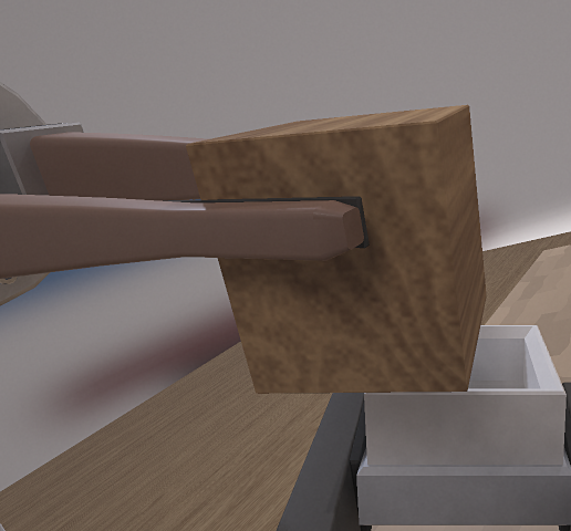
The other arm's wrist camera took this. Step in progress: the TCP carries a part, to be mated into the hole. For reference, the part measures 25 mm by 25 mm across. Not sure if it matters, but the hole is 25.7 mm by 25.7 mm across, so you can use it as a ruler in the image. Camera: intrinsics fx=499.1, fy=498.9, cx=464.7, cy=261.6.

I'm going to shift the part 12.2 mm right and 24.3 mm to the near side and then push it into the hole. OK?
Not yet. That move goes the wrong way. Tilt the part's tail end 6 degrees right and 7 degrees to the far side, pivoting on its leading end. Roll it 7 degrees counterclockwise, as seen from its tail end. Move the part 12.2 mm right and 24.3 mm to the far side. Then slide it straight in.
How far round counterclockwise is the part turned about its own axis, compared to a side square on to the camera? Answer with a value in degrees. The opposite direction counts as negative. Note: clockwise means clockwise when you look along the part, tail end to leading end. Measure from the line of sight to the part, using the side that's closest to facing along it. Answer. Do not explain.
-20
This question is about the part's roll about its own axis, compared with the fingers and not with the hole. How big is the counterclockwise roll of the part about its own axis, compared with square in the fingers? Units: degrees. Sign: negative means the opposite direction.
+12
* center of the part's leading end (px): (387, 339)
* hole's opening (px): (465, 352)
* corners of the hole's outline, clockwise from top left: (405, 329), (524, 329), (542, 383), (387, 383)
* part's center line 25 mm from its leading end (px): (356, 154)
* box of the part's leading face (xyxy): [256, 297, 486, 394]
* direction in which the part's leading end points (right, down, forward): [0.10, 0.94, 0.34]
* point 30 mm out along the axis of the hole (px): (465, 194)
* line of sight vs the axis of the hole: 67 degrees
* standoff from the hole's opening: 12.5 mm
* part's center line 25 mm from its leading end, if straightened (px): (381, 151)
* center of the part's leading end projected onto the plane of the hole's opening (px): (390, 422)
